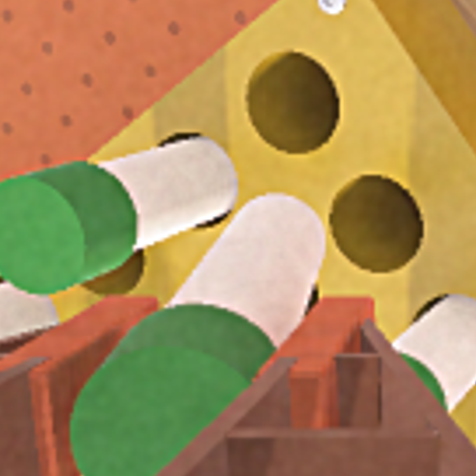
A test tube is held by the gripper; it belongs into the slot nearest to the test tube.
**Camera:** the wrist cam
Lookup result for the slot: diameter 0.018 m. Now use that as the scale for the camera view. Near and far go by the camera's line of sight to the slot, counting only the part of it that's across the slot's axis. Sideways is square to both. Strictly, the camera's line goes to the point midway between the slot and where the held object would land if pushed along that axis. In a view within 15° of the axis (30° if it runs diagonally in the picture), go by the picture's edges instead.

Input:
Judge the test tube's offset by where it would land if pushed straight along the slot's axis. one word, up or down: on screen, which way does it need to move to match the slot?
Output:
down

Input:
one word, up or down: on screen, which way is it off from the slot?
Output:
up

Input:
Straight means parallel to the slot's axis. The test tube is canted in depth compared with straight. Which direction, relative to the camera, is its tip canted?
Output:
Away from the camera

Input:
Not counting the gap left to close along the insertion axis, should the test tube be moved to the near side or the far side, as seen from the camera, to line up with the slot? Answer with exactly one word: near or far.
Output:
near

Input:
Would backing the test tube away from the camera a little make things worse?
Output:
Yes

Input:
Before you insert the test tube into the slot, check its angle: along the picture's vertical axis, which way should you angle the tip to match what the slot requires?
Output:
Down
